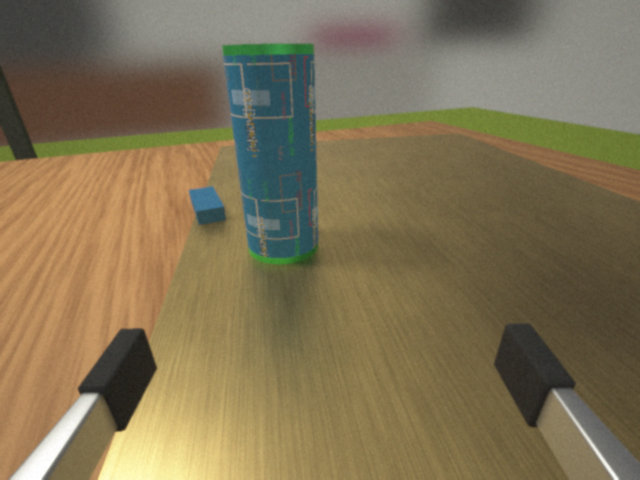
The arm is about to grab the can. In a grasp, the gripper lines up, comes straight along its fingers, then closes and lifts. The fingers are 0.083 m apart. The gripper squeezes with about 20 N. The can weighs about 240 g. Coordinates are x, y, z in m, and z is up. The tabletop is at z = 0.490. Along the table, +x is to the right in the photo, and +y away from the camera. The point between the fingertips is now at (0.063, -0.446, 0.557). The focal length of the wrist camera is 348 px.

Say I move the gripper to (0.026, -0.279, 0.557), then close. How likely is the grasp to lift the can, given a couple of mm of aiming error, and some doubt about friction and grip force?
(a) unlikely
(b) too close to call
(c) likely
c

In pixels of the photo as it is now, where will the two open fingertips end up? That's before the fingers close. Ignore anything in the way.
(203, 162) and (327, 160)

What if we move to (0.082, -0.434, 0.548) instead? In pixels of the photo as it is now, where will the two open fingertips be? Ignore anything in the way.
(244, 341) and (539, 337)

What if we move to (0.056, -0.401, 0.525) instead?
(201, 322) and (410, 319)

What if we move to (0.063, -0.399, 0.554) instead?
(209, 257) and (437, 253)
